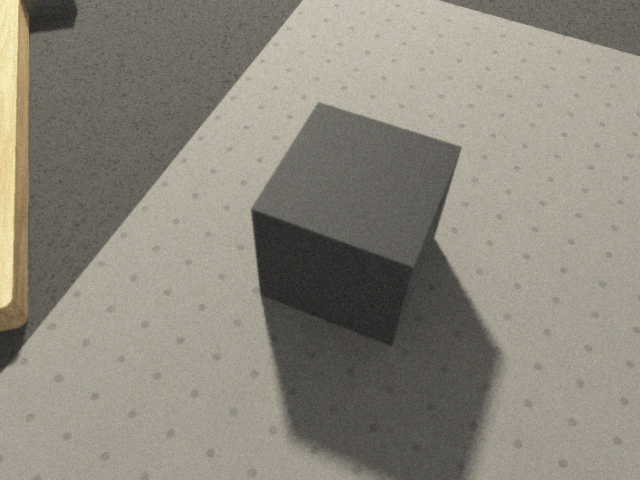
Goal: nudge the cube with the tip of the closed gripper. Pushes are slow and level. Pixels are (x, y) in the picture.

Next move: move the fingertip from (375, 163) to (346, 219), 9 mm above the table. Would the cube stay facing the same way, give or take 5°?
No

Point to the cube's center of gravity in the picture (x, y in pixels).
(355, 225)
